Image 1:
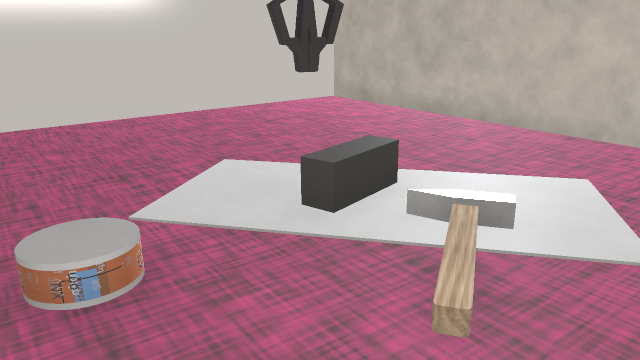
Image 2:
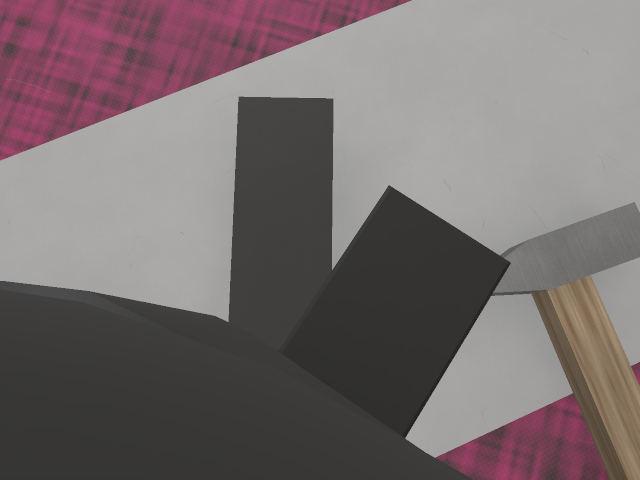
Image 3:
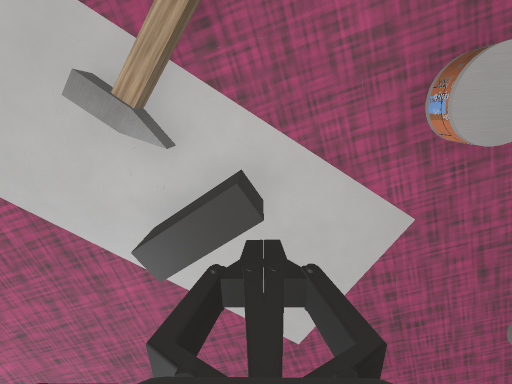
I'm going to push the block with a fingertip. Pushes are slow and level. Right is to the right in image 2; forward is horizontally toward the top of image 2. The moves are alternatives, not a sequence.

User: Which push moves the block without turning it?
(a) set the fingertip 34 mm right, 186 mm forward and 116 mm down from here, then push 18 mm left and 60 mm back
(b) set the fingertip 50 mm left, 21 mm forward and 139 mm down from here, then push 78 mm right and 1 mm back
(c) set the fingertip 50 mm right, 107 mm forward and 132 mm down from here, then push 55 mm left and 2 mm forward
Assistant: (a)

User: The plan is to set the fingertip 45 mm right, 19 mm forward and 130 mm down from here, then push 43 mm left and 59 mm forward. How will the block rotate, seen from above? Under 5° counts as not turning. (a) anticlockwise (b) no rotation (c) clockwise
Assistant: c

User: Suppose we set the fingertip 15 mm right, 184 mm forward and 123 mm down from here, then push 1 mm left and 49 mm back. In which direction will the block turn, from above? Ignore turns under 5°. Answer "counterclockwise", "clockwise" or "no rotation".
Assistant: no rotation

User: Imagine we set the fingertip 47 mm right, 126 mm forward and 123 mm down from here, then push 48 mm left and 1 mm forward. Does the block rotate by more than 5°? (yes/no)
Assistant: yes

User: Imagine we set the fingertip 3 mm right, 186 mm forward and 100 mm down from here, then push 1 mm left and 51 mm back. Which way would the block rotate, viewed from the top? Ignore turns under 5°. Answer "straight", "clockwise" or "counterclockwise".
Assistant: straight

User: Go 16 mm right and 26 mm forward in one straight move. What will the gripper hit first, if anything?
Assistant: Nothing

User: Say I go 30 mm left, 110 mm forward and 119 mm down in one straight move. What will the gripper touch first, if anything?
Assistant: The block

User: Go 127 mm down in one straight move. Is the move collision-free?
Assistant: No

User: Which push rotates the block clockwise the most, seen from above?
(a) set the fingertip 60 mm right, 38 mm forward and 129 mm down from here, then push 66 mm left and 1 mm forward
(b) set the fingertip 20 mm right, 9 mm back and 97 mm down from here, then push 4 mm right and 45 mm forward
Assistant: (a)
